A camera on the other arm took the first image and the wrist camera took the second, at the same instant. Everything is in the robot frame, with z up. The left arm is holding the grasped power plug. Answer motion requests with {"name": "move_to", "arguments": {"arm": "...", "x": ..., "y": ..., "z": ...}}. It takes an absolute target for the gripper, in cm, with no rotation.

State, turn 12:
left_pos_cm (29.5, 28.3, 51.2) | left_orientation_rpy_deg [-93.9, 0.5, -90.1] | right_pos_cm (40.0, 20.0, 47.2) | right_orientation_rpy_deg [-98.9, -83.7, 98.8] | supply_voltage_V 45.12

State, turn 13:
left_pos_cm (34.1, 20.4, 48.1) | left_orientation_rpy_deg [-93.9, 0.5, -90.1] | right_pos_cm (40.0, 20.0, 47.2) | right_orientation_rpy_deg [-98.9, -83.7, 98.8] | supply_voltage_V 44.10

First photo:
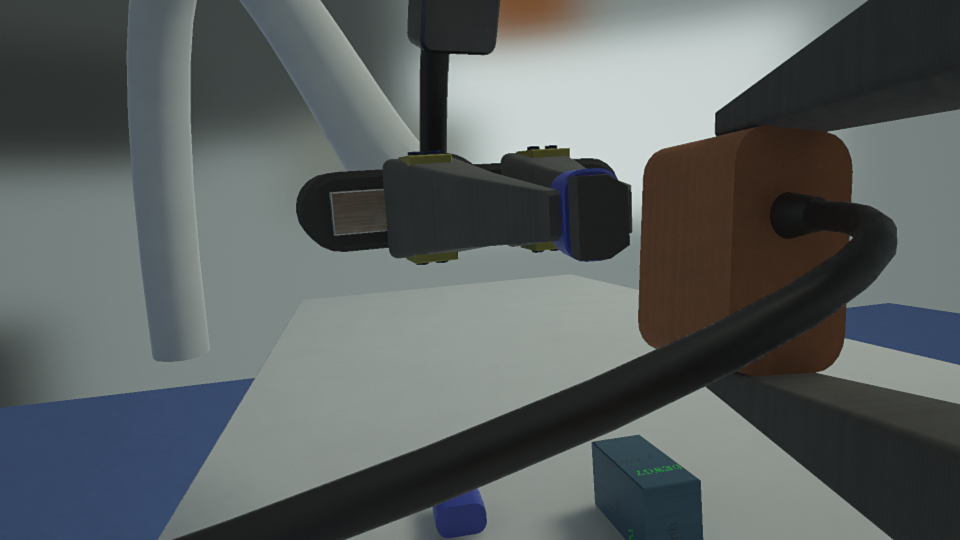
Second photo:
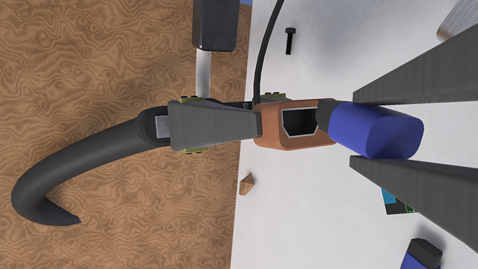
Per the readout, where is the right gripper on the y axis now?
20.0 cm
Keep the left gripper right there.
{"name": "move_to", "arguments": {"arm": "left", "x": 34.1, "y": 20.4, "z": 48.1}}
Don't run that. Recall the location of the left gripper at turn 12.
(29.5, 28.3, 51.2)
